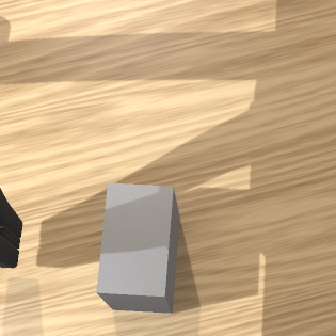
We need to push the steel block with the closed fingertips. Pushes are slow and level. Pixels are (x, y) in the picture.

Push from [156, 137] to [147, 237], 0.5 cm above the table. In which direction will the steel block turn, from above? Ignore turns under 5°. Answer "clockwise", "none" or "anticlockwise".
none
